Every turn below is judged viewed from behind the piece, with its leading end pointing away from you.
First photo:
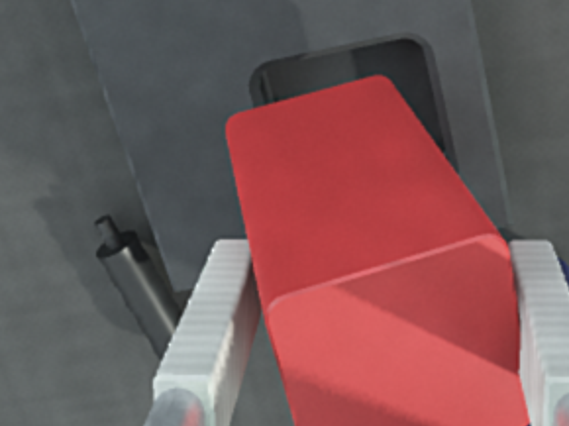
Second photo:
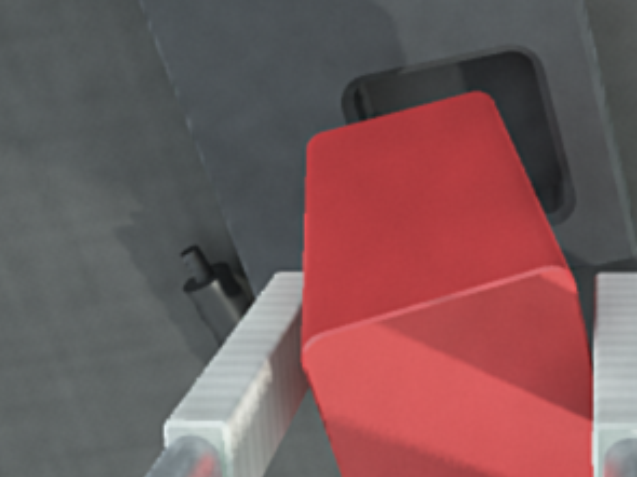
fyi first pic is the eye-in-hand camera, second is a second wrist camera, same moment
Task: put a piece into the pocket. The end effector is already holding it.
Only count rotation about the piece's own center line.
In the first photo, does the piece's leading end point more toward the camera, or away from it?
Away
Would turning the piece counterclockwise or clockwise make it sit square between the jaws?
Clockwise
